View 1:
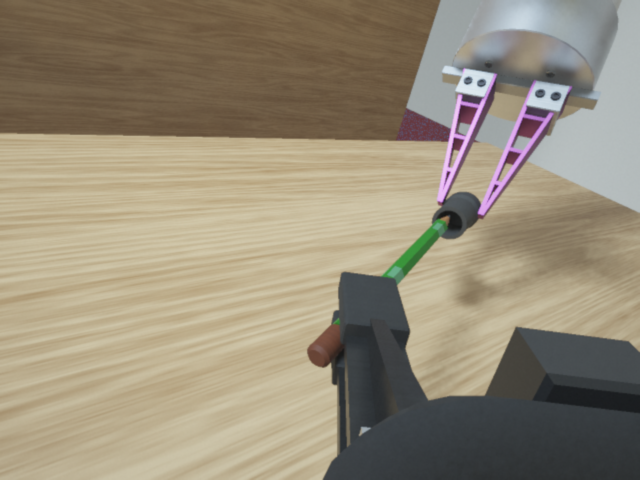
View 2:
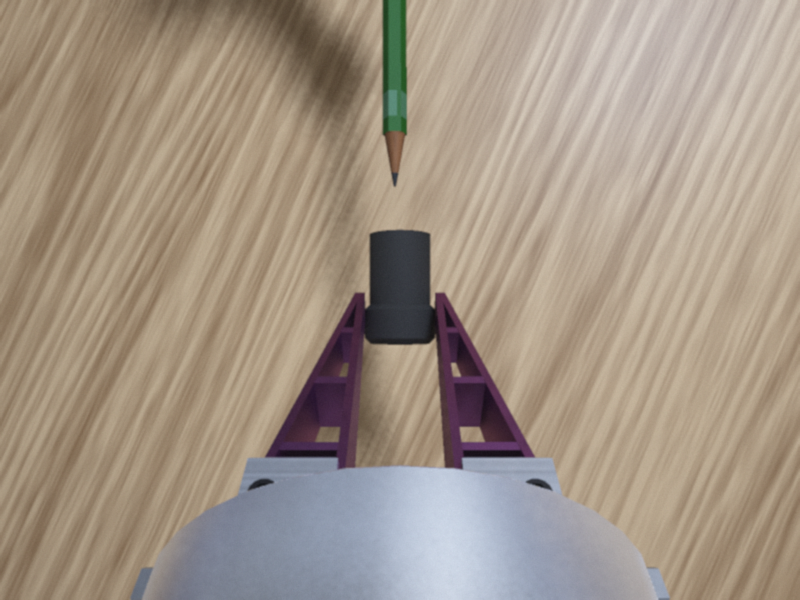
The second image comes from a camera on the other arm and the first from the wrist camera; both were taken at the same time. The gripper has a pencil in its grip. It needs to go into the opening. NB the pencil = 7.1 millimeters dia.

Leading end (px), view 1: (449, 216)
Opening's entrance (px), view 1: (448, 223)
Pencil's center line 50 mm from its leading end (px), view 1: (414, 253)
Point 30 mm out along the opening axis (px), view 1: (431, 240)
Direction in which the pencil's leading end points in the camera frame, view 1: [0.53, -0.35, 0.77]
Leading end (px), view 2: (394, 186)
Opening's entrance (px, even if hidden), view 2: (399, 234)
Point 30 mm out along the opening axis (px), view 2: (399, 137)
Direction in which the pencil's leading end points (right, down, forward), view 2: [0.00, 1.00, -0.09]
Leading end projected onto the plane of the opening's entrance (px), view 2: (394, 230)
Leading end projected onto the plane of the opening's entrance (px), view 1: (456, 209)
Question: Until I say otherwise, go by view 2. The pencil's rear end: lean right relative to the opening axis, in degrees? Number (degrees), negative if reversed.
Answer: -0.1
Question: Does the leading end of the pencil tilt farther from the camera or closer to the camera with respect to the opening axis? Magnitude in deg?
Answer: Closer, 2.5°
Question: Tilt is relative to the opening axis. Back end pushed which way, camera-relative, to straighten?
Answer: Toward the camera.
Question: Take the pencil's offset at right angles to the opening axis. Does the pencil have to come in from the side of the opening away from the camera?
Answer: No
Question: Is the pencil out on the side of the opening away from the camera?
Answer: No
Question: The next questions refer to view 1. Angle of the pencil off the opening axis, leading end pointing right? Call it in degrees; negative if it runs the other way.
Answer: +0.3
